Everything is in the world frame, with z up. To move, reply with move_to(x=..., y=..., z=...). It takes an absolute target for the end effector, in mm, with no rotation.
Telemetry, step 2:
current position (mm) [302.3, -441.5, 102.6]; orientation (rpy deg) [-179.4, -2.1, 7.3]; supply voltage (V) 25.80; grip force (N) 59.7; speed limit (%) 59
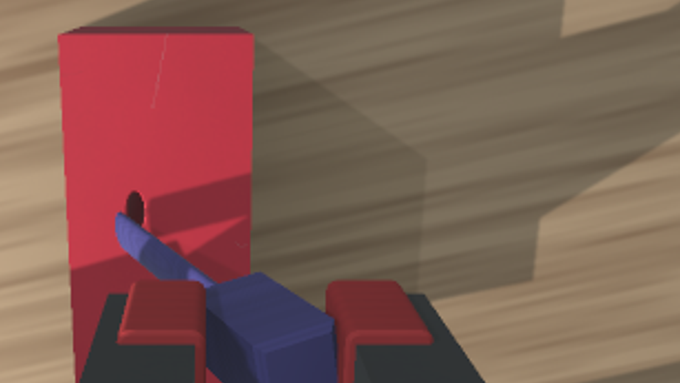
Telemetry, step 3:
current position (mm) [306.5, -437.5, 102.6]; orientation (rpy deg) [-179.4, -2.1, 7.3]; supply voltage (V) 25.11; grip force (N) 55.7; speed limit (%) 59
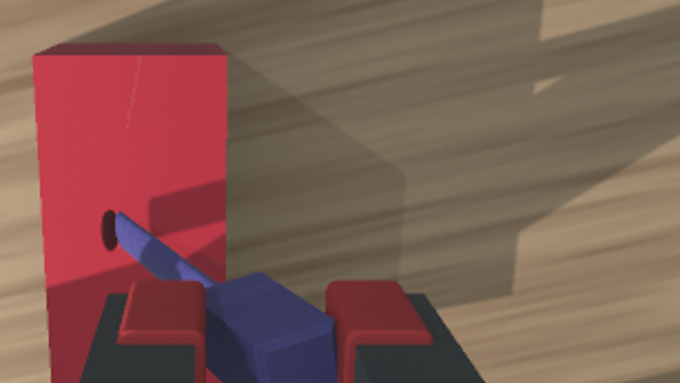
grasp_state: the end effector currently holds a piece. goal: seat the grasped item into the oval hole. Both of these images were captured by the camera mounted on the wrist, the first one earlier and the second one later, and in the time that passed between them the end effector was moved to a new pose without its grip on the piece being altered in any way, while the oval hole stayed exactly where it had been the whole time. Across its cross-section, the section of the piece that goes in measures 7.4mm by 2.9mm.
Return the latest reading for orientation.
[-179.4, -2.1, 7.3]
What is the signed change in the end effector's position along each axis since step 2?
[4.2, 4.0, 0.0]
